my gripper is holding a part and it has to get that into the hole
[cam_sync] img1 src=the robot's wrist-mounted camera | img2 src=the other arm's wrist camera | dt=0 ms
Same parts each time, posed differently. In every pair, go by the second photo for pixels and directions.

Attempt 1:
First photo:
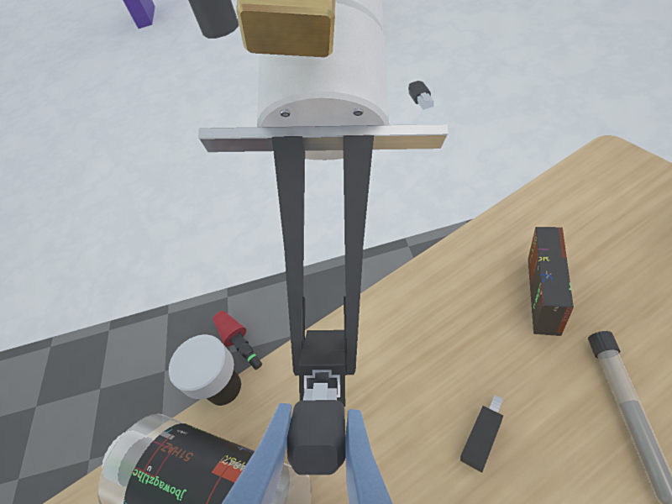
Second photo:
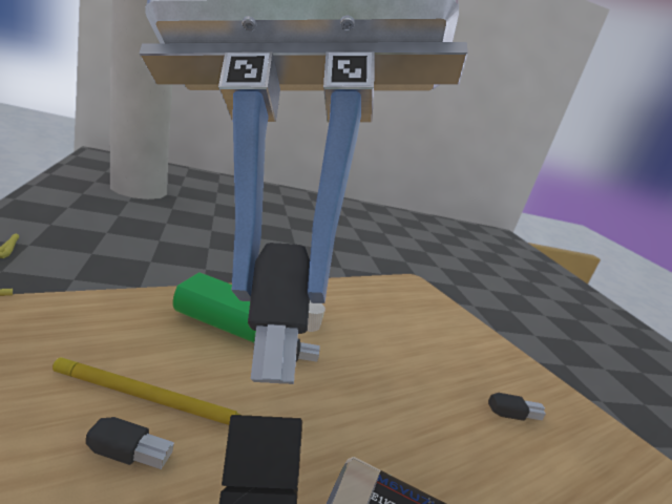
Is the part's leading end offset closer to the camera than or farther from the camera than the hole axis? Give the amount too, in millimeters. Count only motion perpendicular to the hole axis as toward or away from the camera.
0 mm
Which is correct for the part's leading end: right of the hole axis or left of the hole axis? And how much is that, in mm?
0 mm
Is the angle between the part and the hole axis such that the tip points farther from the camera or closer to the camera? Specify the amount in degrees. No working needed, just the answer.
0 deg
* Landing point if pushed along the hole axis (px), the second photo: (269, 417)
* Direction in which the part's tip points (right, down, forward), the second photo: [-0.05, 0.92, -0.38]

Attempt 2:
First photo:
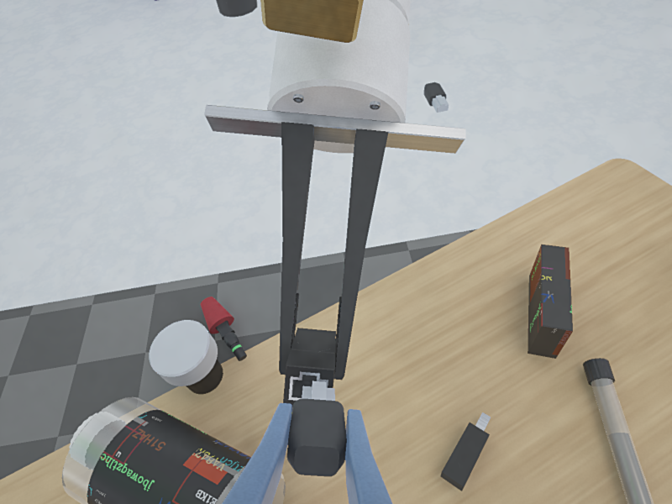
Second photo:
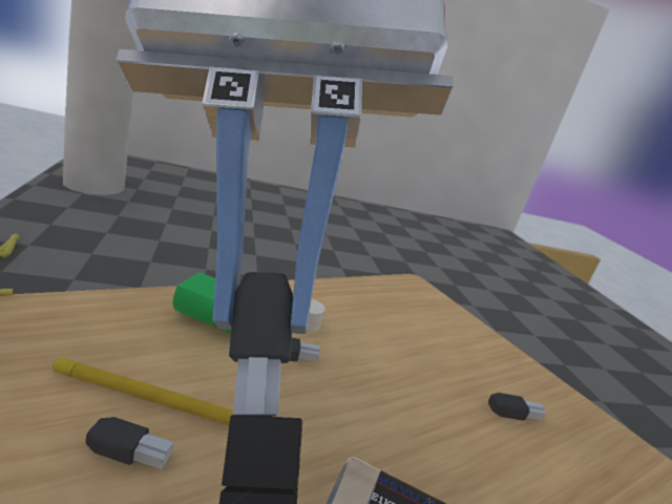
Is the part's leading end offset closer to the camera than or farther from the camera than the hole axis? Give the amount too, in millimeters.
2 mm farther
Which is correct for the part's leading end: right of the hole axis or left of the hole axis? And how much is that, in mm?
4 mm left
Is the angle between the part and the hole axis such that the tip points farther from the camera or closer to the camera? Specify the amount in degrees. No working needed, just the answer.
0 deg
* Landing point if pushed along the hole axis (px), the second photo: (256, 417)
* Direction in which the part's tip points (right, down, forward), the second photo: [-0.01, 0.92, -0.39]

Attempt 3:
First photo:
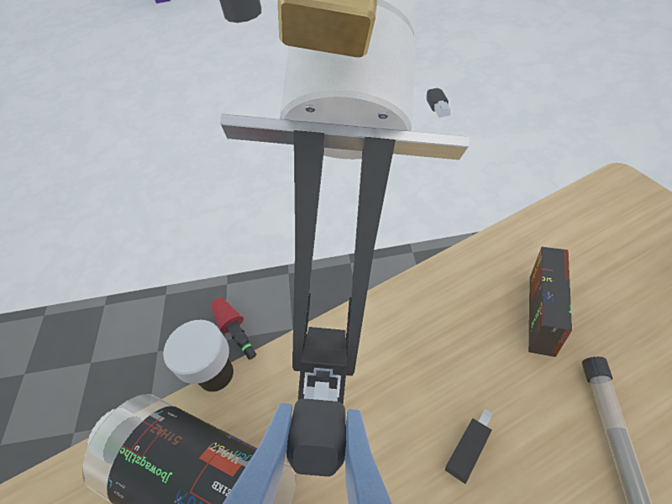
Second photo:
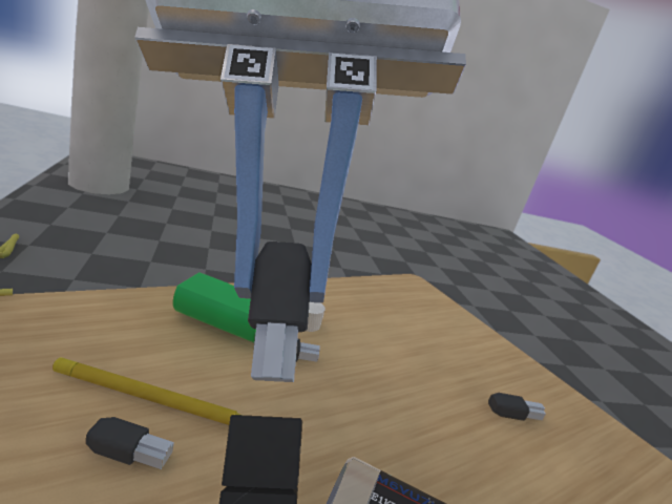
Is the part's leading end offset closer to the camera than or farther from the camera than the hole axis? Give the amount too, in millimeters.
0 mm
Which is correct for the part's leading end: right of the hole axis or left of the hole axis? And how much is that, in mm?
0 mm
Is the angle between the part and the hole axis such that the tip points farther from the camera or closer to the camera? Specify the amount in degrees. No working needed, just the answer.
0 deg
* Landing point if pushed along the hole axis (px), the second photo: (269, 417)
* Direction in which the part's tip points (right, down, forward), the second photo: [-0.05, 0.92, -0.39]

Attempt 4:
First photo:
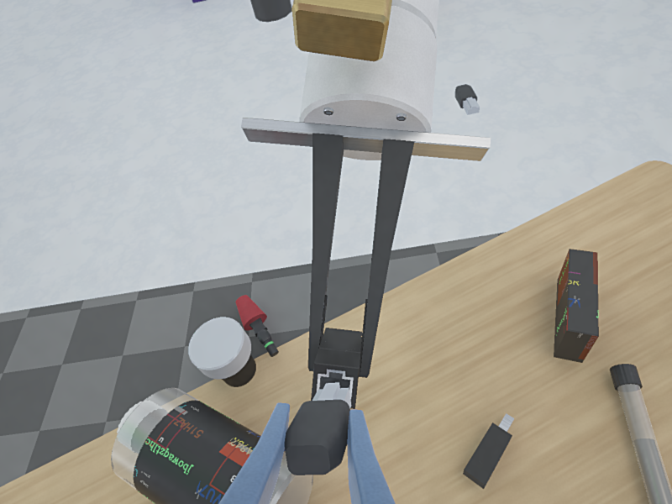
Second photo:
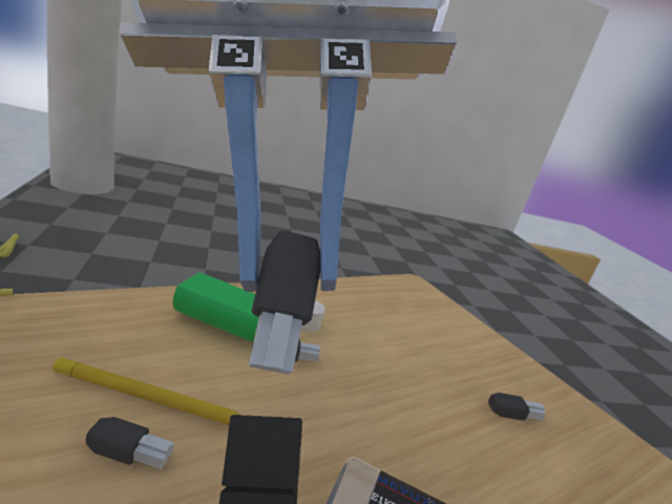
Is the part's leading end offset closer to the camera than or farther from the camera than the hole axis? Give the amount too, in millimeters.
2 mm closer
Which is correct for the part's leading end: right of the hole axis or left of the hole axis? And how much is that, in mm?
1 mm left
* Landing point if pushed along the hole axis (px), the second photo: (265, 417)
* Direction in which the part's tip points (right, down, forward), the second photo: [-0.15, 0.91, -0.39]
